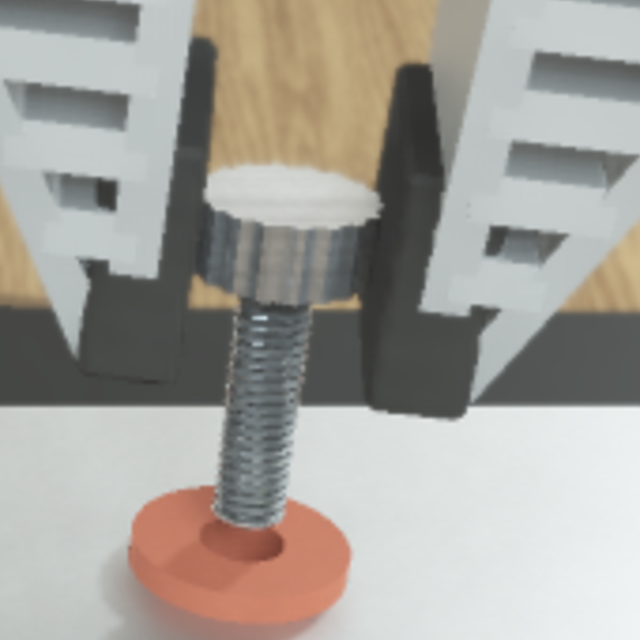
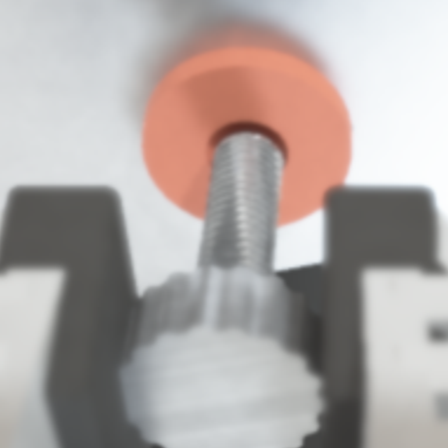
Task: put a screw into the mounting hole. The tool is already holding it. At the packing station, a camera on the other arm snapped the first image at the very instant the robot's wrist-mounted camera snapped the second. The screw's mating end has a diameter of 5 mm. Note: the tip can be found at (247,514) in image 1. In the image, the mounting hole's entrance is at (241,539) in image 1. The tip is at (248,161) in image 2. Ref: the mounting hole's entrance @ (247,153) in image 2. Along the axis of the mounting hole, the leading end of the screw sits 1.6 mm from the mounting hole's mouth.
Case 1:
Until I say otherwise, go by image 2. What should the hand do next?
Swing the screw's rear end 3° further from the camera, pivoting on its tip. Move the screw 1 mm further from the camera. Then push it straight in.
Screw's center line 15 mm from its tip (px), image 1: (275,303)
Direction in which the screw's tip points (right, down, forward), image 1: [-0.06, 0.84, 0.54]
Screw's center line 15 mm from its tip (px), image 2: (230,313)
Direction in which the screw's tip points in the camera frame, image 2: [0.04, -0.75, 0.66]
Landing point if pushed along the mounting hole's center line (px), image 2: (249,145)
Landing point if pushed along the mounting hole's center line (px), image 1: (244,535)
